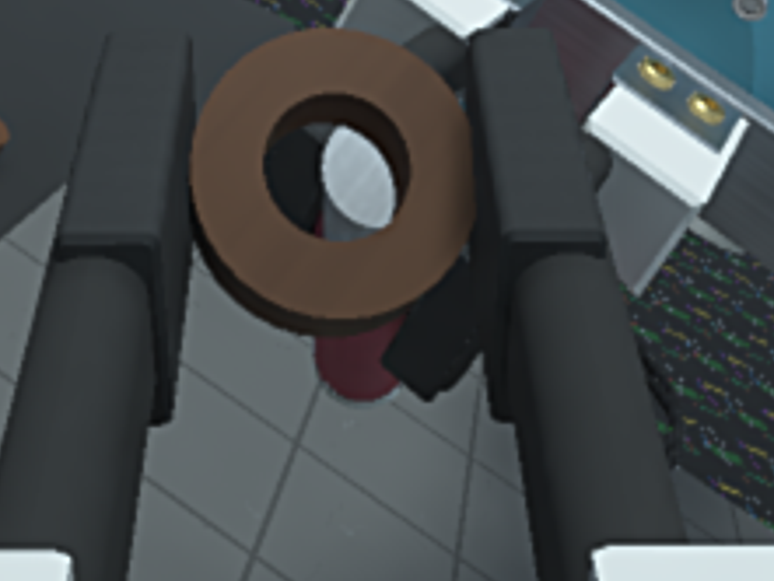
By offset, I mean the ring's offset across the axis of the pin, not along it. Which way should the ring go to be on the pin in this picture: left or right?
right
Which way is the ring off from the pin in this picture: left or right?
left
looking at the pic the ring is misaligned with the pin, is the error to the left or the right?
to the left
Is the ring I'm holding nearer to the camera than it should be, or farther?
It's nearer than it should be.
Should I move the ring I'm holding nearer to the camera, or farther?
I should move it farther.
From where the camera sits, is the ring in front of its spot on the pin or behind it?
in front
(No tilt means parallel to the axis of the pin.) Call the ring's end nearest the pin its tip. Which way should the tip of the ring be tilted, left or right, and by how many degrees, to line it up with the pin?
Right, 8 degrees
